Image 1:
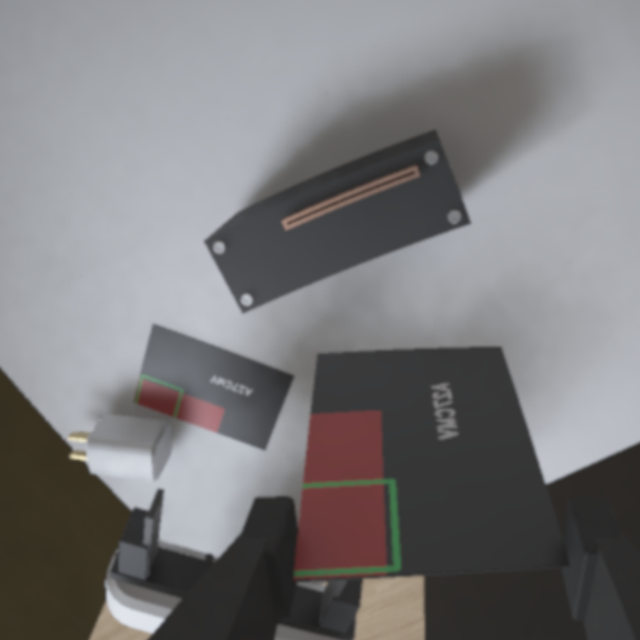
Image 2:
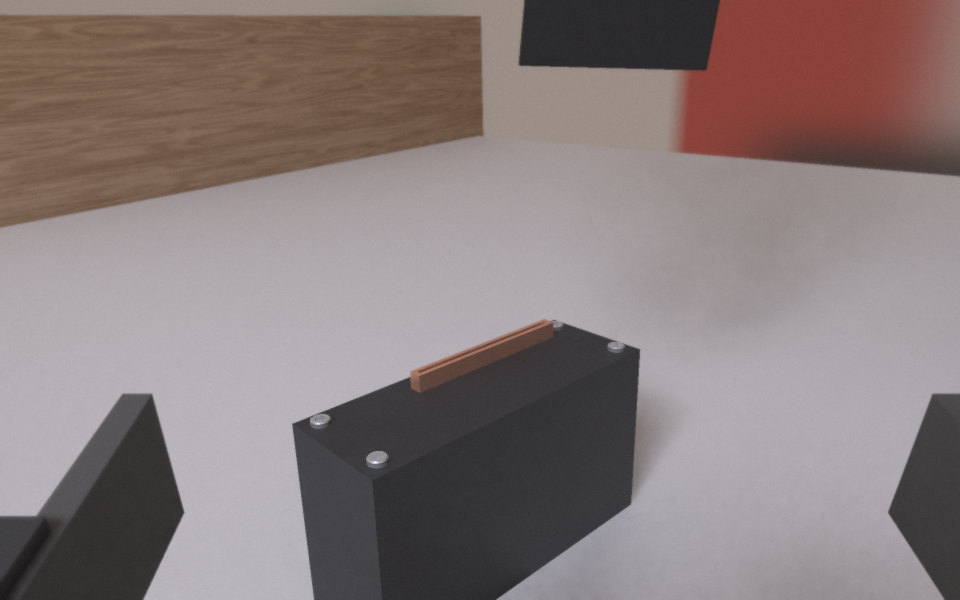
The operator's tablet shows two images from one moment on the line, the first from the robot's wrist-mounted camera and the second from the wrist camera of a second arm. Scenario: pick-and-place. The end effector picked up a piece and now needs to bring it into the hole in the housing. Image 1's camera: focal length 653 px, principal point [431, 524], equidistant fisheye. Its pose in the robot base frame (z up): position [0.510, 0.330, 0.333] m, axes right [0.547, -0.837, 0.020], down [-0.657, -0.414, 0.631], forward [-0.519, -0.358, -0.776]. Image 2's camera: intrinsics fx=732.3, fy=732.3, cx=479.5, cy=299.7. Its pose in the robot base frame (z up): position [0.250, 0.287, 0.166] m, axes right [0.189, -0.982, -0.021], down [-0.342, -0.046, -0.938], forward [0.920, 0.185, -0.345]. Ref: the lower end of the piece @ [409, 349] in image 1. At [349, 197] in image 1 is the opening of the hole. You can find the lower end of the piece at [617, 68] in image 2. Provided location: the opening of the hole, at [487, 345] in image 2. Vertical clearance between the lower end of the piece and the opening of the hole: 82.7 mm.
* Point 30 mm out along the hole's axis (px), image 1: [341, 212]
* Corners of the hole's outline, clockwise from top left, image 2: [419, 370], [542, 321], [545, 323], [422, 371]
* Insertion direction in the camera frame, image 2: [0.02, 0.94, 0.34]
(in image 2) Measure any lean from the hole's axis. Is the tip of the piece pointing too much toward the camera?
No
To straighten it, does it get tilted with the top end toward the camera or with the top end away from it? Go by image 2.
Top away
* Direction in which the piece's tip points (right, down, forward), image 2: [-0.07, 0.91, 0.41]
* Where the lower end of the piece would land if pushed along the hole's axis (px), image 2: [604, 370]
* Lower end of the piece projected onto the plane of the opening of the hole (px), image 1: [411, 269]
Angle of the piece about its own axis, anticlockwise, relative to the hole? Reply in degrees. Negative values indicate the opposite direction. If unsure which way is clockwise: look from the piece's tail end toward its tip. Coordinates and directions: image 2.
-20.6
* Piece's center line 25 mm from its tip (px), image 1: [414, 396]
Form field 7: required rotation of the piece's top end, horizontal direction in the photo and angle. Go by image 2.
Left, 5.7°
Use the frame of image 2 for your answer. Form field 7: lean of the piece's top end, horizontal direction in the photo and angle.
Right, 5.7°
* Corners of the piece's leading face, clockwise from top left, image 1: [322, 352], [496, 345], [496, 348], [322, 355]
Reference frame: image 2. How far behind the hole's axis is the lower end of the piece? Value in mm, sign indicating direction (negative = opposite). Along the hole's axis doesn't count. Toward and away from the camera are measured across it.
-16.5
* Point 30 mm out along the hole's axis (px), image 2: [485, 252]
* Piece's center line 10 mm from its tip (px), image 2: [623, 25]
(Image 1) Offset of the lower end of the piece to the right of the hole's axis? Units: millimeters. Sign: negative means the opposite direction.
23.8
